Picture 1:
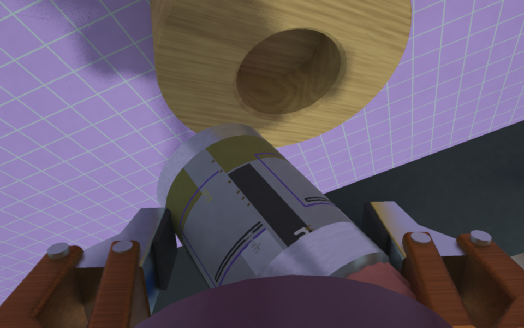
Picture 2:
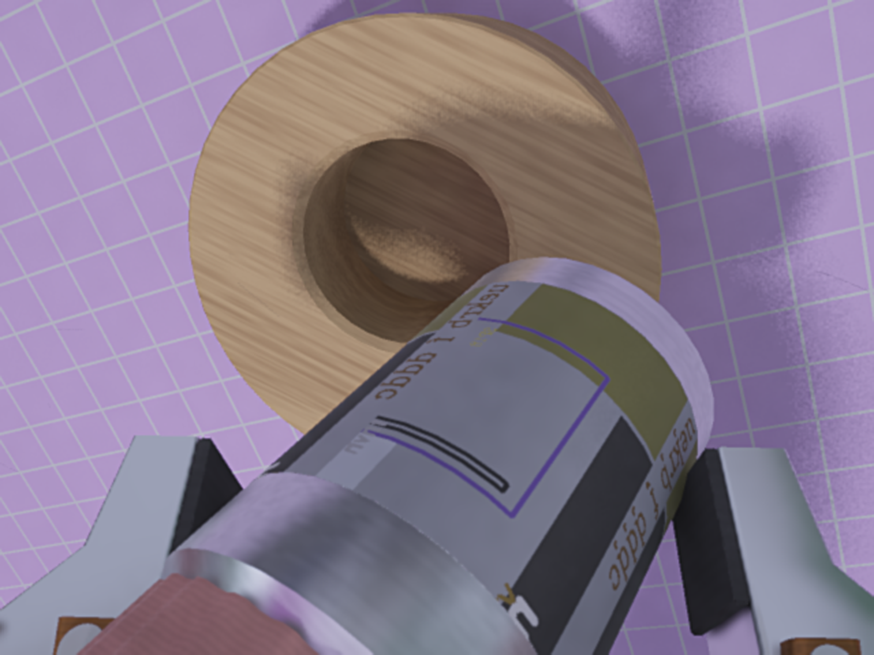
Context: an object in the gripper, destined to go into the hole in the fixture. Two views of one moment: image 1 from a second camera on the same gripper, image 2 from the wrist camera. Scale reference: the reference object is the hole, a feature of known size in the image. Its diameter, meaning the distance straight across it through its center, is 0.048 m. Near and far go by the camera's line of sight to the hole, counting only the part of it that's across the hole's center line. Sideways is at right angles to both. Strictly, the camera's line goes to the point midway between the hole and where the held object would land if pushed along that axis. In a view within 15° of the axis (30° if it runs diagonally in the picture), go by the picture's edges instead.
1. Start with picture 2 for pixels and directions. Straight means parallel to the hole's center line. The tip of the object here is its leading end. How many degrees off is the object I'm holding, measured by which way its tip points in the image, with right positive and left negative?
15°
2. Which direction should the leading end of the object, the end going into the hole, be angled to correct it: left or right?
left
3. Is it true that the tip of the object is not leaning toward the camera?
No
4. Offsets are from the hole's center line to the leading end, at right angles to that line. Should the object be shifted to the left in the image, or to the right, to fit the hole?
It should be shifted to the left.
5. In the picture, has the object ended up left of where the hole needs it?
No
